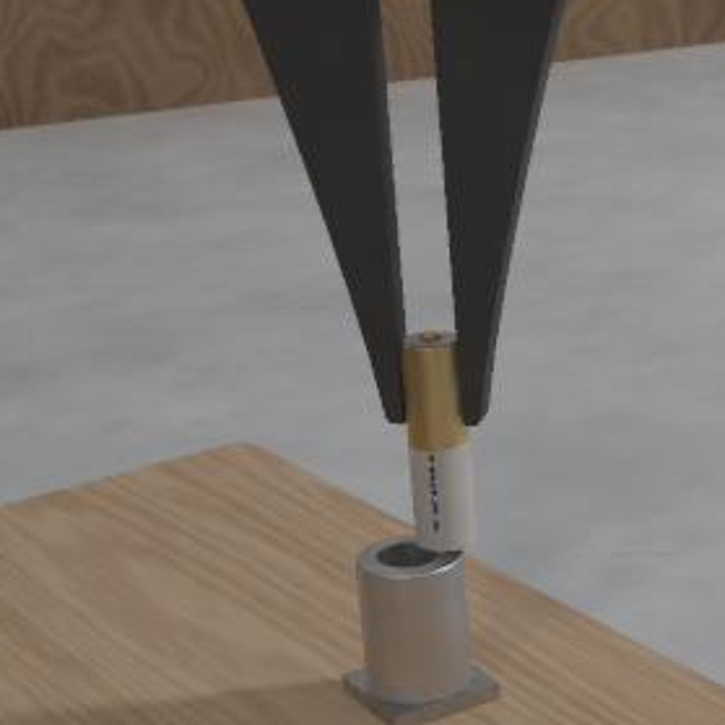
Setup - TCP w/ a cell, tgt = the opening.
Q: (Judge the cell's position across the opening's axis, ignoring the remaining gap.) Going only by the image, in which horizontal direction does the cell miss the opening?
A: Rightward
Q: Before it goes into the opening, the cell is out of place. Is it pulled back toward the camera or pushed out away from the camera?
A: Pushed out
